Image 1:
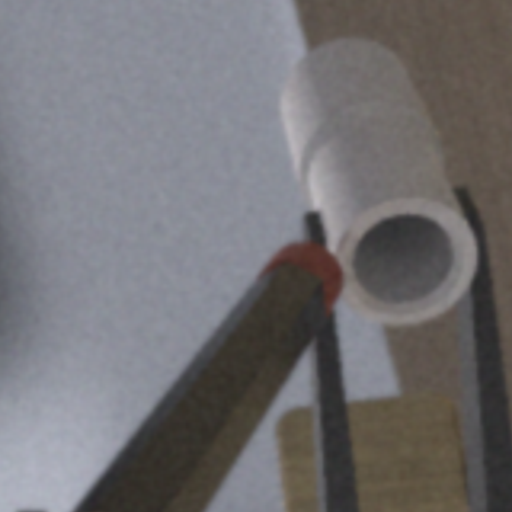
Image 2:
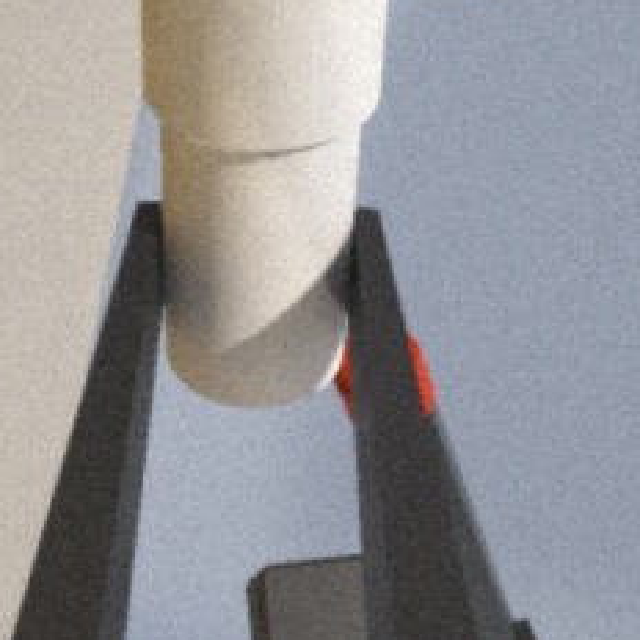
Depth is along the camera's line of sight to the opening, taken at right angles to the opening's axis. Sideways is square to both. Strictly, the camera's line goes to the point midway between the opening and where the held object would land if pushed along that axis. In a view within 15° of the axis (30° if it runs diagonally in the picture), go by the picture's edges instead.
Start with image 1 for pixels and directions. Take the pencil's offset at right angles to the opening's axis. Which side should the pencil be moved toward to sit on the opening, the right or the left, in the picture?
right
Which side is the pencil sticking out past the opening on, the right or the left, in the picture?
left
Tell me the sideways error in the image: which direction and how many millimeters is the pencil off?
Left, 12.8 mm
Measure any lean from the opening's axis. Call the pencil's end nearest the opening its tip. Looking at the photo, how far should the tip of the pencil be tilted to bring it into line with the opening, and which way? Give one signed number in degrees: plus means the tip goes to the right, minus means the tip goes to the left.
-16°
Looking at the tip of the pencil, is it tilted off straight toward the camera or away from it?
Away
